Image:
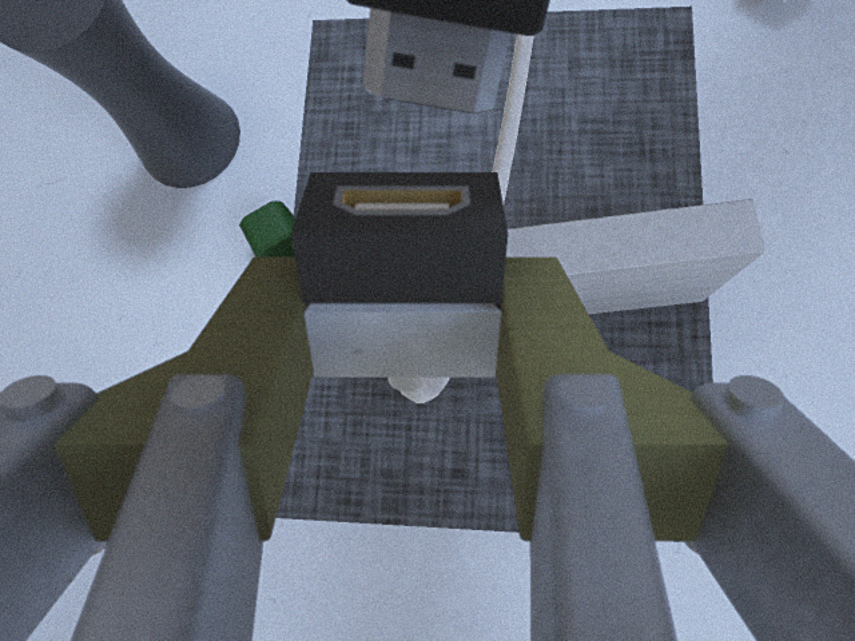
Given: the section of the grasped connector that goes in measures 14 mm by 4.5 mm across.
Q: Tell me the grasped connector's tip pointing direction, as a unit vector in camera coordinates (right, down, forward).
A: [-0.16, 0.76, 0.63]
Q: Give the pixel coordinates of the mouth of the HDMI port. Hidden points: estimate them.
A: (402,200)
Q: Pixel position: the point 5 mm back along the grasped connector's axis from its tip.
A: (435,51)
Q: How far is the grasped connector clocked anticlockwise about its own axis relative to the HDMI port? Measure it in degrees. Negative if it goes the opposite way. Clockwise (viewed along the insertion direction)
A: -2
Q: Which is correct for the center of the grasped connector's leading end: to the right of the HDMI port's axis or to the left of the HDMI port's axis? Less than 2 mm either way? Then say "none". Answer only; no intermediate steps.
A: Right
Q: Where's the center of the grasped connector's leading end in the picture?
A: (428,99)
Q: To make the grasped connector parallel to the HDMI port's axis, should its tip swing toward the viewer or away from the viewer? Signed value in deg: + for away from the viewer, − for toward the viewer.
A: -1
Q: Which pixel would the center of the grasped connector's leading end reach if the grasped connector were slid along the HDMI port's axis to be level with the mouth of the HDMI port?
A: (428,201)
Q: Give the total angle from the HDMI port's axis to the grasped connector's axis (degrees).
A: 9
